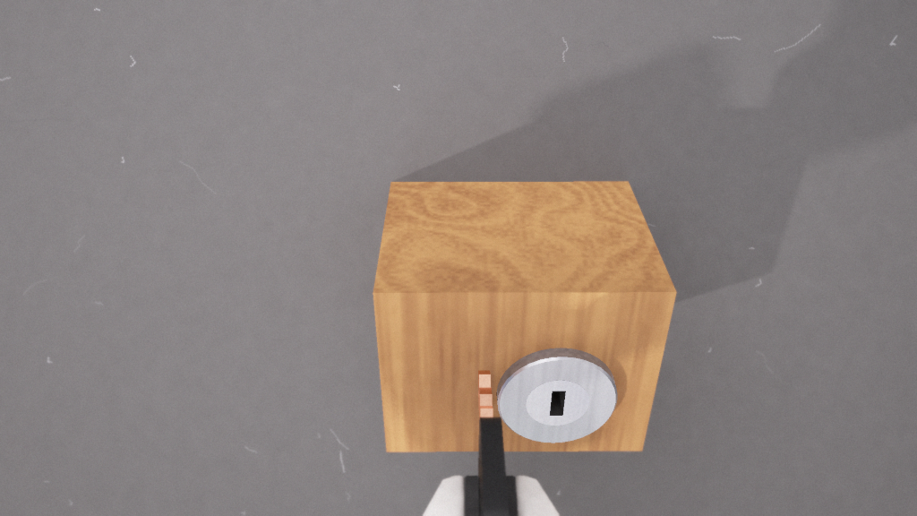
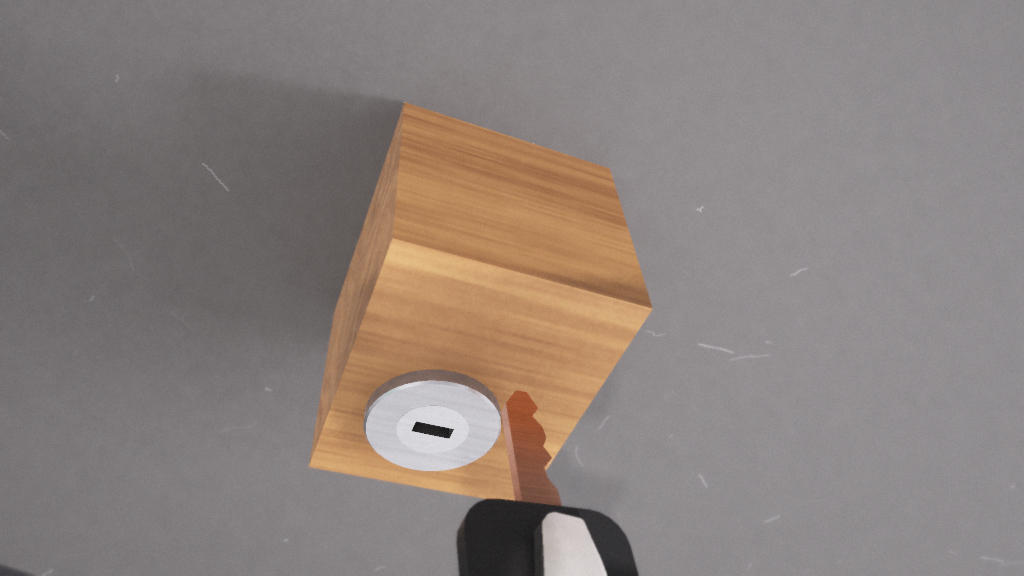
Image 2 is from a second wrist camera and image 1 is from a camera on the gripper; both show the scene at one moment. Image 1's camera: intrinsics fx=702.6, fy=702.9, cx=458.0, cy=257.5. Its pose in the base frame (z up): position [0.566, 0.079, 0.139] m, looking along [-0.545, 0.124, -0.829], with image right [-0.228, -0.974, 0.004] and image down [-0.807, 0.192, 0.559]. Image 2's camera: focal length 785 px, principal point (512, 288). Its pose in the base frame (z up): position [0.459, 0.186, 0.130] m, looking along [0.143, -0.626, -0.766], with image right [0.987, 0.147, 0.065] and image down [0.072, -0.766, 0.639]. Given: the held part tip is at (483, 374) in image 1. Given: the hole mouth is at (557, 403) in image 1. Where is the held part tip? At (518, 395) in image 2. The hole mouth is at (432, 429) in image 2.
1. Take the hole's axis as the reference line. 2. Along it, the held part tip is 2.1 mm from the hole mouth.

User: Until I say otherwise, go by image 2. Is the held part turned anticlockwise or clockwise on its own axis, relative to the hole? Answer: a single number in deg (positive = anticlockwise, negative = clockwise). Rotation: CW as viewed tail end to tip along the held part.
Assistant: 0

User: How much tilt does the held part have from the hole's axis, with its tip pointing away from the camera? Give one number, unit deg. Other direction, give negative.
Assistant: -1

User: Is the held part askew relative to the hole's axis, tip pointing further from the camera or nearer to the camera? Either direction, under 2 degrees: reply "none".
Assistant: none

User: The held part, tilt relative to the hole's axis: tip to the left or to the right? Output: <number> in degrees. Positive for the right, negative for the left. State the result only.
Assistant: -4

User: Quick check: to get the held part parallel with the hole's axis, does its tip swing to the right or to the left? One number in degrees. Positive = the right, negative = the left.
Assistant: +4

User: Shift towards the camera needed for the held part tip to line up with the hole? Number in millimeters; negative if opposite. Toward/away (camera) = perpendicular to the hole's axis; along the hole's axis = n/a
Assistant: -9.9

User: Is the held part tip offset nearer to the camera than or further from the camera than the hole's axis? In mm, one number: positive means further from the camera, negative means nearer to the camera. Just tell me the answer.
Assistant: -9.9
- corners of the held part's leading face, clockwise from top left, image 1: (478, 370), (489, 370), (489, 378), (478, 378)
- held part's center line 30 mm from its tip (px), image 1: (490, 507)
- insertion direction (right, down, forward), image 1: [0.00, -0.56, 0.83]
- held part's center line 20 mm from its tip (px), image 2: (538, 503)
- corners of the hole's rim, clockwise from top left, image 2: (416, 421), (454, 428), (449, 438), (411, 430)
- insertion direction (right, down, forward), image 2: [-0.06, -0.64, 0.77]
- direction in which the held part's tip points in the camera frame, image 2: [-0.13, -0.65, 0.75]
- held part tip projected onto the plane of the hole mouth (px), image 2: (518, 385)
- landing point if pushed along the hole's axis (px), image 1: (483, 366)

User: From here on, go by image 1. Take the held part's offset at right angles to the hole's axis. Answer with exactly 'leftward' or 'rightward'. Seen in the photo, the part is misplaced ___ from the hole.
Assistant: leftward

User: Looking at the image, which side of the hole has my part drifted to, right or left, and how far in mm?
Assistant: Left, 13.0 mm
